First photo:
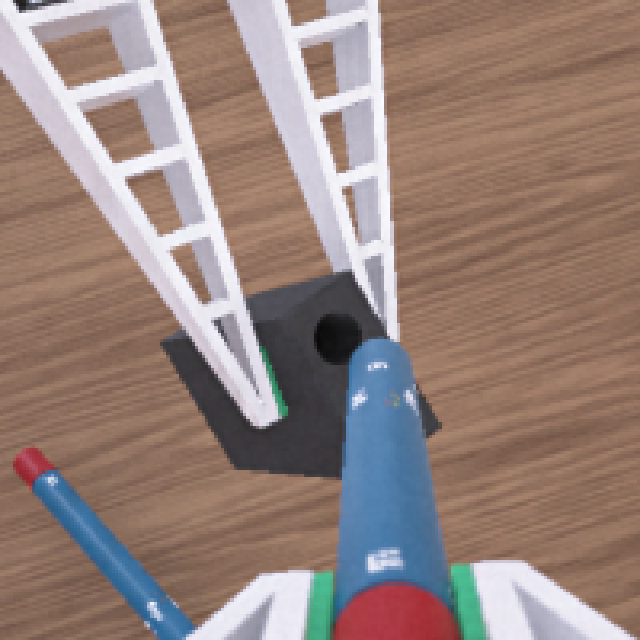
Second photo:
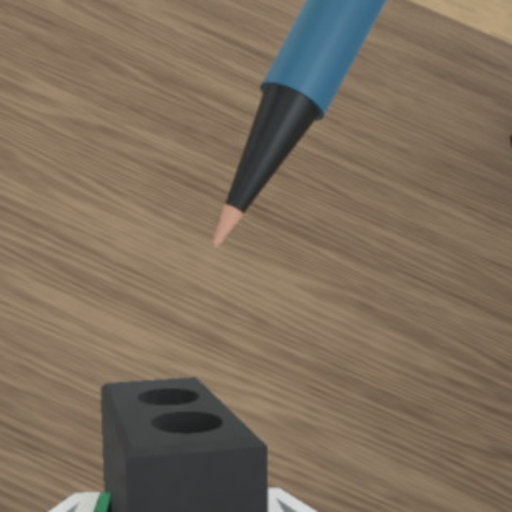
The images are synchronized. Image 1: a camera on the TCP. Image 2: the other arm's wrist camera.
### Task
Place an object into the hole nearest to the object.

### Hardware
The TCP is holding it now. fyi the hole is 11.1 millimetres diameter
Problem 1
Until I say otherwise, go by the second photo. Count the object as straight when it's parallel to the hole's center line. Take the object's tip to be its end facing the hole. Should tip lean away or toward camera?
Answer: away

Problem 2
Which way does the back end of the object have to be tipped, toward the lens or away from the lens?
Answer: Toward the lens
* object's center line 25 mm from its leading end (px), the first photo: [380, 370]
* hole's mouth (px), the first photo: [338, 338]

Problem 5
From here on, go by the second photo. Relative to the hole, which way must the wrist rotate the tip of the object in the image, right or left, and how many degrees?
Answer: Right, 29 degrees
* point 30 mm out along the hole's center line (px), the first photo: [406, 327]
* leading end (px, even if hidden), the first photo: [379, 341]
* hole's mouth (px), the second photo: [187, 421]
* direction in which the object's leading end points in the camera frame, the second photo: [-0.47, 0.88, 0.04]
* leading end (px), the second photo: [214, 244]
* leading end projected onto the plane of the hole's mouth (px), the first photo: [320, 349]
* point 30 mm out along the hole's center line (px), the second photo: [182, 223]
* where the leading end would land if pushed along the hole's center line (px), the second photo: [217, 419]

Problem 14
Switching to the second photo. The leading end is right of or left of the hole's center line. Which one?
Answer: right

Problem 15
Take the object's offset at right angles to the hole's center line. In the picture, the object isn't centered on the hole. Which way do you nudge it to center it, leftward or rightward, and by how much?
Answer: Leftward, 5 mm
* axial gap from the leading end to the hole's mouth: 27 mm
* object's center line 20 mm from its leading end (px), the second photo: [279, 125]
